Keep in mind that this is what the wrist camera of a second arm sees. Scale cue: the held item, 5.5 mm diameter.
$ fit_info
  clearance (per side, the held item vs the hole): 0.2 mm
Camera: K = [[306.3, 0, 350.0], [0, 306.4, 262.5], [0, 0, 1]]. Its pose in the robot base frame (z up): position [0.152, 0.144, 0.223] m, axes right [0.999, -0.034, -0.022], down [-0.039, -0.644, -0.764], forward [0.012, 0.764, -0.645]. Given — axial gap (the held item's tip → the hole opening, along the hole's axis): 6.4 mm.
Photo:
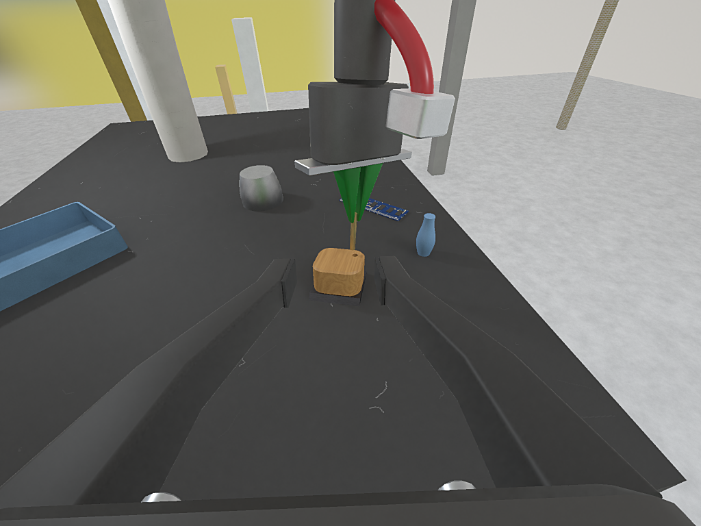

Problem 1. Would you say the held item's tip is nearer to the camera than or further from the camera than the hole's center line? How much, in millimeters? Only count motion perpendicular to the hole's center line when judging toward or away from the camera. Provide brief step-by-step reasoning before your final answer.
Tip at (352, 248), hole at (355, 254)
Gap along the axis ≈ 6.4 mm
Pushed straight in, it lands at (352, 254)
Its miss has a component of 0.7 px further from the camera
Scale that way ≈ 0.51 px/mm
Offset = 0.7 / 0.51 = 1.4 mm
So: Further, 1.4 mm

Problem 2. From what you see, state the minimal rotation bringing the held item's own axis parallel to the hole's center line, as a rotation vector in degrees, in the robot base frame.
[-2, -2, 0]

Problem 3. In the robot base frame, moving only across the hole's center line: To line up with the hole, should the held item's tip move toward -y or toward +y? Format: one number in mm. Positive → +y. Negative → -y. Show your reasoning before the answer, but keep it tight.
Move to the right ≈ 2.7 mm, along [1.00, -0.05, -0.02]
Move further from the camera ≈ -1.3 mm, along [0.04, 0.99, -0.13]
y: 2.7 × -0.05 + -1.3 × 0.99 = -1.4 mm
So: -1.4

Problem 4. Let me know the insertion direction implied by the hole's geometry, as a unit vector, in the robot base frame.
[-0.03, -0.13, -0.99]

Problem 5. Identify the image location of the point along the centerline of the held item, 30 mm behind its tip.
(353, 222)

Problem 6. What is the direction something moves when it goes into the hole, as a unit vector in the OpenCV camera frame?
[0.00, 0.84, 0.54]

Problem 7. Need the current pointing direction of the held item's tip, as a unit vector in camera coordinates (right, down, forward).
[-0.05, 0.83, 0.56]

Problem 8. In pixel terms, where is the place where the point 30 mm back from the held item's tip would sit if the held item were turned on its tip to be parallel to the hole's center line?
(352, 221)
